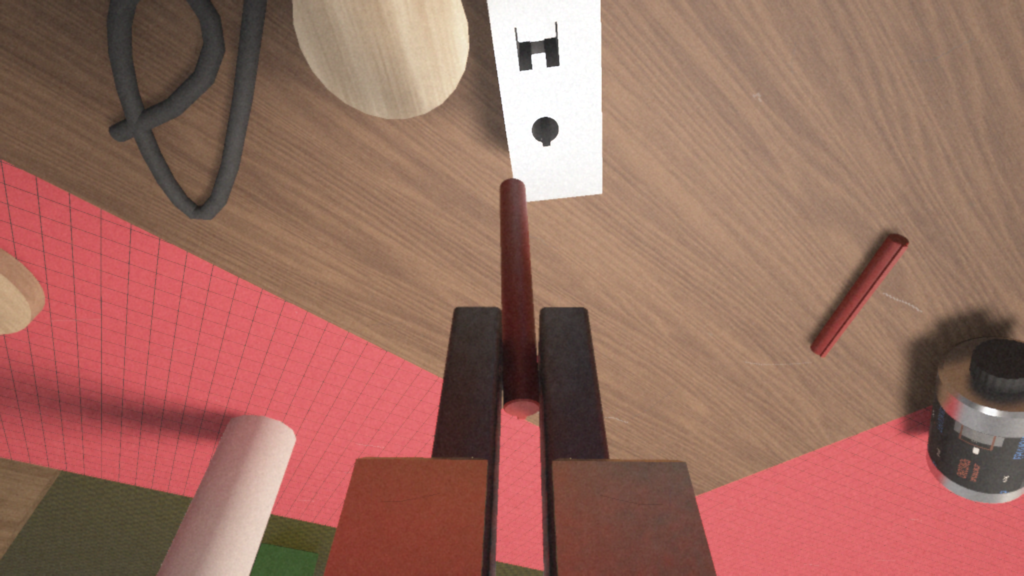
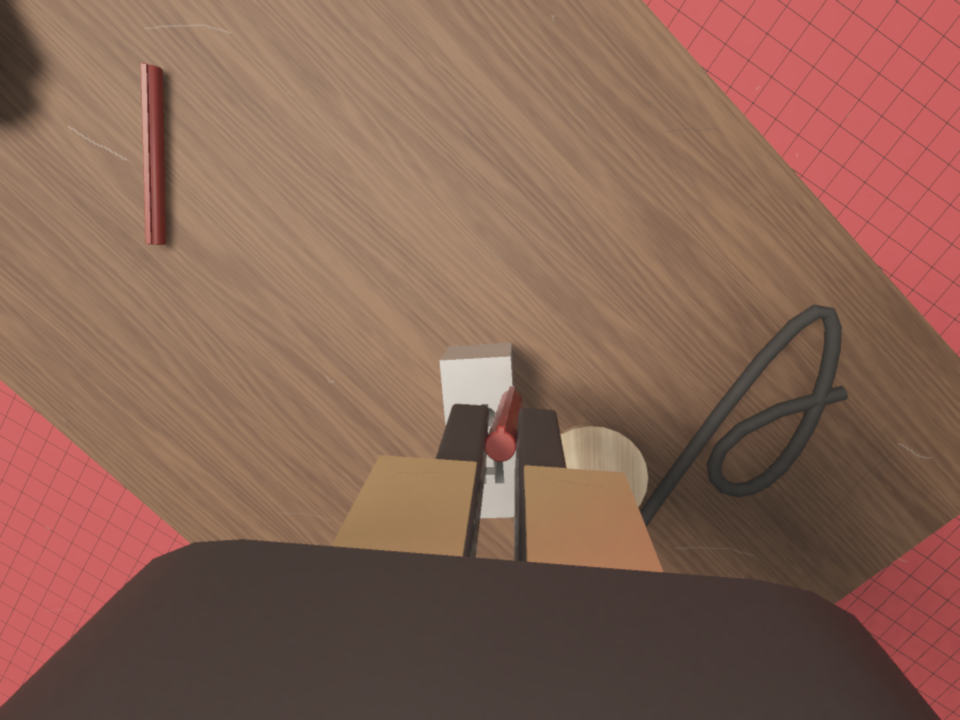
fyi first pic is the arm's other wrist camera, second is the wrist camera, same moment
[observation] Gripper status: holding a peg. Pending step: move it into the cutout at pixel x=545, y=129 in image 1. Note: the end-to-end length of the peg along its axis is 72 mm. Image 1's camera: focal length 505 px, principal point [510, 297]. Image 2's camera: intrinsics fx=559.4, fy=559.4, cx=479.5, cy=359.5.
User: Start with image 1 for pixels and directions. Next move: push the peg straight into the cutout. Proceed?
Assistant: No. Swing the peg's rear end 7 degrees to the near side, pivoting on its tip. Twist it 7 degrees counterclockwise, as seen from its rear end. Move the peg 10.3 mm right and 11.4 mm to the near side. Then push it straight in.
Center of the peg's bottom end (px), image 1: [512, 187]
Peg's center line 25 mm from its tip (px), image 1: [515, 248]
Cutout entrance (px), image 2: [485, 417]
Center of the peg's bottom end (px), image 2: [511, 399]
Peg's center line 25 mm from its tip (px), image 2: [508, 412]
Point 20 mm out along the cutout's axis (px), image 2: [482, 434]
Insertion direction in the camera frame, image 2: [0.07, -0.22, 0.97]
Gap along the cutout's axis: 13.0 mm
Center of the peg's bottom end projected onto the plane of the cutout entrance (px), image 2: [511, 390]
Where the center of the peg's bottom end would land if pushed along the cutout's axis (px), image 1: [512, 165]

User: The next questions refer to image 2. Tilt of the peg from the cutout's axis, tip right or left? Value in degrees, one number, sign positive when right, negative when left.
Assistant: 2
